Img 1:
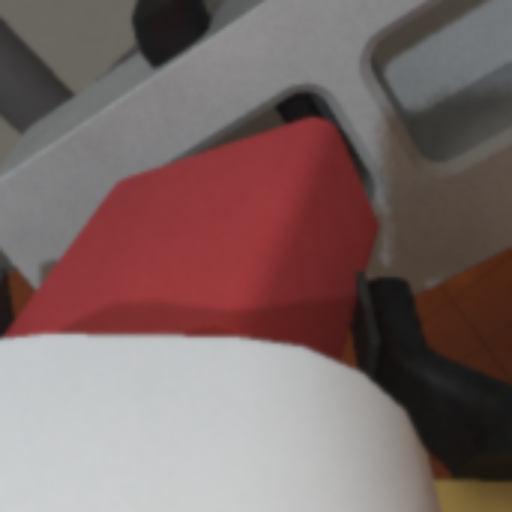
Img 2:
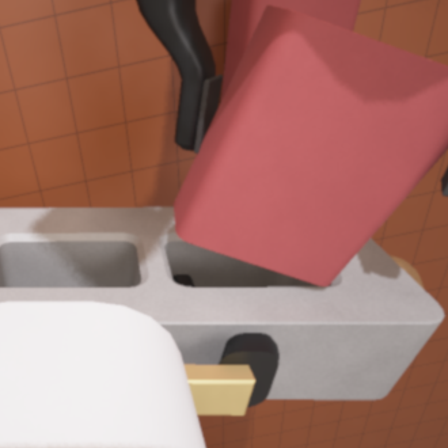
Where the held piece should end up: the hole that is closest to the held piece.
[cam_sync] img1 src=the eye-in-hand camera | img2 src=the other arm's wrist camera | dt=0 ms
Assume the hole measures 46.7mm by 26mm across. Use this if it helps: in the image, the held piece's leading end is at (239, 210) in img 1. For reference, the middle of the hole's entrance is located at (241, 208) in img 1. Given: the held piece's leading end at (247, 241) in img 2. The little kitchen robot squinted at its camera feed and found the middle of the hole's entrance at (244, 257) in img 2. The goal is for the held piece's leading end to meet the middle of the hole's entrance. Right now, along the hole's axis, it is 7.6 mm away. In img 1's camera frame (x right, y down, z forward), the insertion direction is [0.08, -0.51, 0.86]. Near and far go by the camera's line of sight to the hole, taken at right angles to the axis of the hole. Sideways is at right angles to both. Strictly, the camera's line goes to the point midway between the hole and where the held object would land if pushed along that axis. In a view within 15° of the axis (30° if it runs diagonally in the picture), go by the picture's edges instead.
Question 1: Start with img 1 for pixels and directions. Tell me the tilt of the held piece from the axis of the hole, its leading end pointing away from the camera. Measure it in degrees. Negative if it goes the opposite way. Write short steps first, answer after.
Leading end at (239, 210)
30 mm back along its center line: (185, 315)
If it were straight, that would be at (233, 296)
The difference has a component of 27.0 px further from the camera
At about 5.66 px/mm, that's 27.0 / 5.66 = 4.8 mm
Its tail end leans asin(4.8 / 30) = 9° that way, so its leading end points nearer to the camera
Answer: -9

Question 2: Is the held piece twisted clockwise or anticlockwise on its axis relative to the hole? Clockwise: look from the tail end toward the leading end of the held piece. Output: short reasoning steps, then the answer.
Across its leading end, its midline runs from (208, 150) to (268, 265)
Matched to the hole, that would run from (200, 153) to (276, 263)
So it's rolled about 8° clockwise
Answer: Clockwise

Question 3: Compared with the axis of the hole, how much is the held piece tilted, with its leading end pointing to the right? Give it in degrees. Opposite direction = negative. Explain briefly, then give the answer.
Leading end at (239, 210)
30 mm back along its center line: (185, 315)
If it were straight, that would be at (233, 296)
The difference has a component of 46.8 px to the left
At about 6.6 px/mm, that's 46.8 / 6.6 = 7.1 mm
Its tail end leans asin(7.1 / 30) = 14° that way, so its leading end points to the right
Answer: +14

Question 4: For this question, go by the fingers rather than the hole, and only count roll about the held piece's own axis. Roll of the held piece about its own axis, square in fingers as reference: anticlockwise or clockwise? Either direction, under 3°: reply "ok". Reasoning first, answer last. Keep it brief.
Across its leading end, its midline runs from (208, 150) to (268, 265)
Square in the fingers, that would run from (240, 148) to (238, 266)
So it's rolled about 27° anticlockwise
Answer: Anticlockwise

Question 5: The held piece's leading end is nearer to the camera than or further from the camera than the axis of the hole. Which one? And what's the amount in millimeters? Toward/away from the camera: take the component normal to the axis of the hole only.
Nearer, 3.2 mm
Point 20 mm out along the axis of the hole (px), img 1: (237, 259)
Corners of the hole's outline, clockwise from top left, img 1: (101, 215), (314, 84), (386, 201), (178, 314)
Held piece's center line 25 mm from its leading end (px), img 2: (298, 162)
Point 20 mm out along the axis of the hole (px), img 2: (261, 198)
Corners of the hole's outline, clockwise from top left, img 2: (163, 235), (303, 235), (340, 282), (175, 283)
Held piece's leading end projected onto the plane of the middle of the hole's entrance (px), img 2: (241, 262)
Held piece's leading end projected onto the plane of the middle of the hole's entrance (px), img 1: (240, 192)
